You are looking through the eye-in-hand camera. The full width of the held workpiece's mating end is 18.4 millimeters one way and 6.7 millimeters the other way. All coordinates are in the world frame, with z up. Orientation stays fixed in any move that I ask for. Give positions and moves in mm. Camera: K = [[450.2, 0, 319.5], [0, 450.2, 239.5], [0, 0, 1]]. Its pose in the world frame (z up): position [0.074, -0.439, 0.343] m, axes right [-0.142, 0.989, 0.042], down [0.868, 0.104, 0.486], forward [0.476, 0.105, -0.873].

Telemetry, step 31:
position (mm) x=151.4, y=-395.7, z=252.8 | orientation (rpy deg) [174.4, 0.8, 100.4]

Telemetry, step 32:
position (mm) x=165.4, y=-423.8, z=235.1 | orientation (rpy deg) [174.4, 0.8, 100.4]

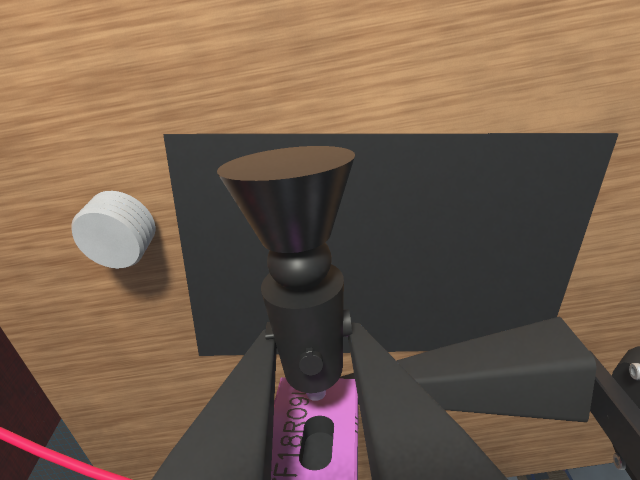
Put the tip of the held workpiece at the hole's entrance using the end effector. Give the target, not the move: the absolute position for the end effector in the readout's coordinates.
x=171.3, y=-423.1, z=250.8
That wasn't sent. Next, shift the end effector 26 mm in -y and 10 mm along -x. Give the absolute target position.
x=155.4, y=-449.8, z=235.1
